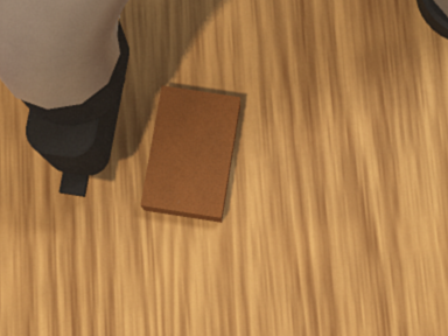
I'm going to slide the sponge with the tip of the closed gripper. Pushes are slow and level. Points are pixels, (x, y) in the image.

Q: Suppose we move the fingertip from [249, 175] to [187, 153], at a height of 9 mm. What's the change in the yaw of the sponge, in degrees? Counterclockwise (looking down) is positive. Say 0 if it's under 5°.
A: 0
